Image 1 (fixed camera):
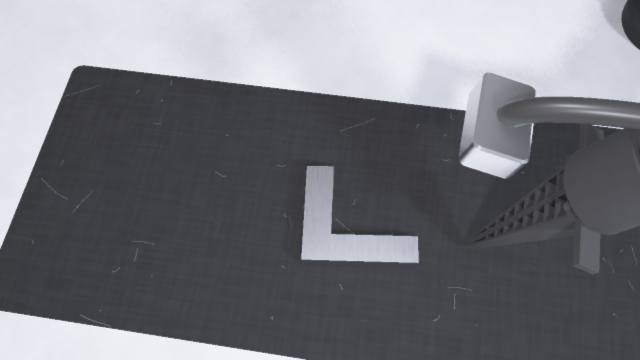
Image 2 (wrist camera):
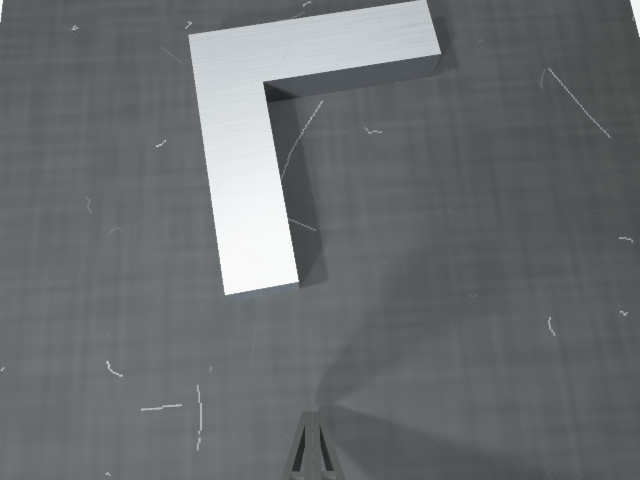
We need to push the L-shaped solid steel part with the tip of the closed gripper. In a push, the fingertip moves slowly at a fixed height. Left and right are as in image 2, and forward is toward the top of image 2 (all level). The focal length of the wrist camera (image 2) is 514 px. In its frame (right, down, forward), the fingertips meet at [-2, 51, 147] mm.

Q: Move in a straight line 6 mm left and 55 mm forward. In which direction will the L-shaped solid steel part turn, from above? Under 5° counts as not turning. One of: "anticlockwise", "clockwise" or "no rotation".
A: no rotation

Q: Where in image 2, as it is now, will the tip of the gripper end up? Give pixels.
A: [294, 234]

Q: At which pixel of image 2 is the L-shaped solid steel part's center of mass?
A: [285, 114]

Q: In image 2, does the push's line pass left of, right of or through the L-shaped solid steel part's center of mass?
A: Through it
